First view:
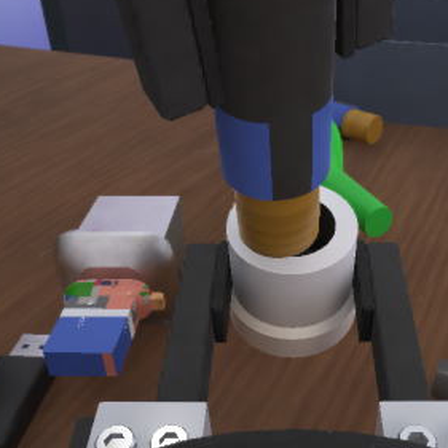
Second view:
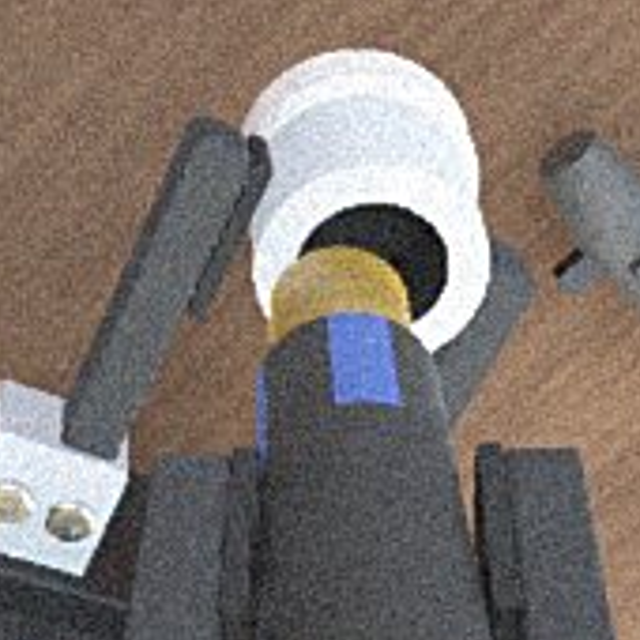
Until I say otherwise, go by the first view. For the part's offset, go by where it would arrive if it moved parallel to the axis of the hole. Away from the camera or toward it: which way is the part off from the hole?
toward
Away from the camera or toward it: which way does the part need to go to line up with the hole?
away
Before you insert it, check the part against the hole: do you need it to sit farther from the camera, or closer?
Farther
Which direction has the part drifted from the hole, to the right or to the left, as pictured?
It has drifted to the left.
